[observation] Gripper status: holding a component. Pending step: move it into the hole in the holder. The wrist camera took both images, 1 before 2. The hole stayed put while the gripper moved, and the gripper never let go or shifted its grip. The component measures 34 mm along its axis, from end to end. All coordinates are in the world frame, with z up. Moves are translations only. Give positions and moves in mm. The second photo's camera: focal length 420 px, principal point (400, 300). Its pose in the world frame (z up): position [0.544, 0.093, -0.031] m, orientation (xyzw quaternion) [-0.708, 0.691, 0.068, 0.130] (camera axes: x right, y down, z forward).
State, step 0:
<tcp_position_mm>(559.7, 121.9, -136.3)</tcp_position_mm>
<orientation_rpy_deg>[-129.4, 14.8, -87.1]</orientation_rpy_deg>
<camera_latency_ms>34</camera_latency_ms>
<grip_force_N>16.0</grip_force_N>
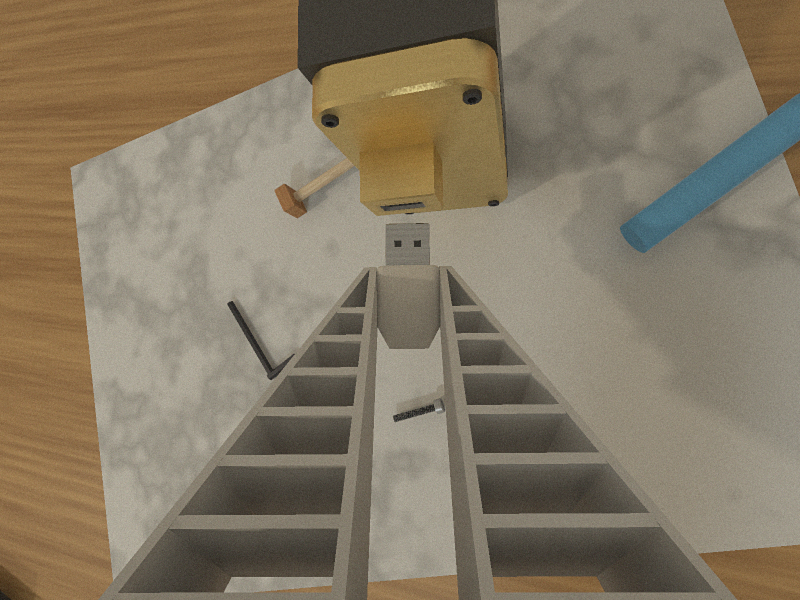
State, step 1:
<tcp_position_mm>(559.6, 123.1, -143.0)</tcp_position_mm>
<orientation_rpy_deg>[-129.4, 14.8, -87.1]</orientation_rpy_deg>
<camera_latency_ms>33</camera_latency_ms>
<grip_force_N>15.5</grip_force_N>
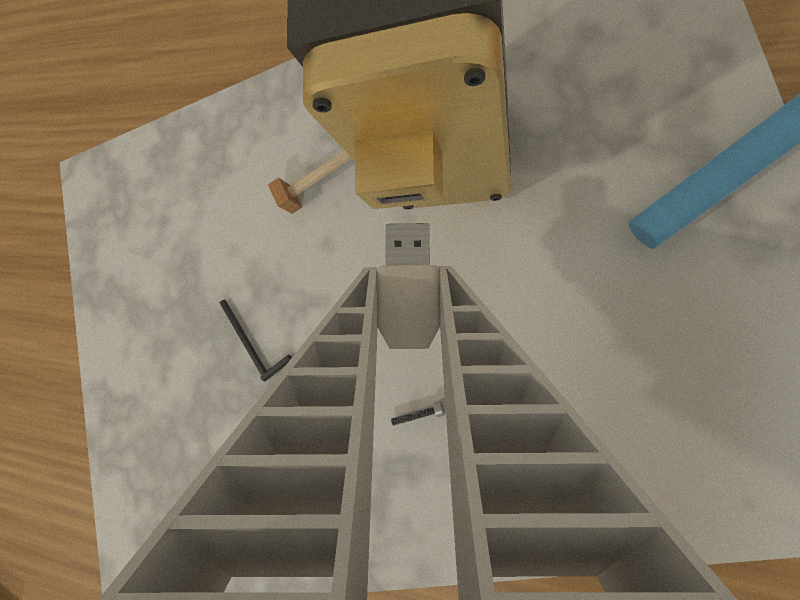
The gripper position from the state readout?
(559.6, 123.1, -143.0)

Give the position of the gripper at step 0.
(559.7, 121.9, -136.3)
